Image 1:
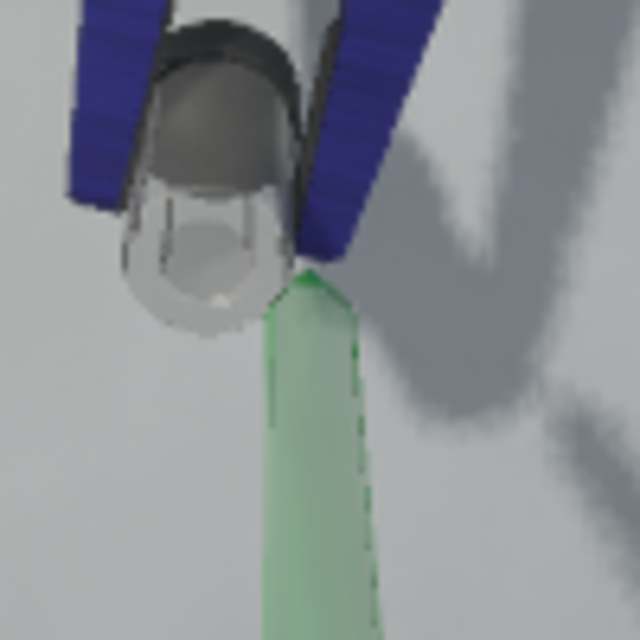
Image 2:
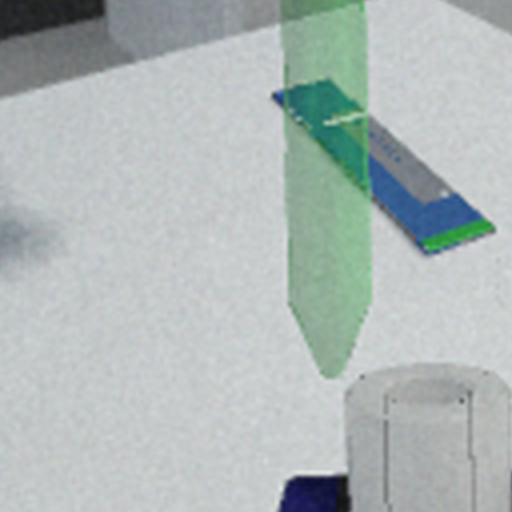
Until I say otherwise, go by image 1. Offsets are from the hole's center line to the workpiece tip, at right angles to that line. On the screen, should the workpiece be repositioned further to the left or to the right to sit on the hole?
It should be repositioned further to the left.
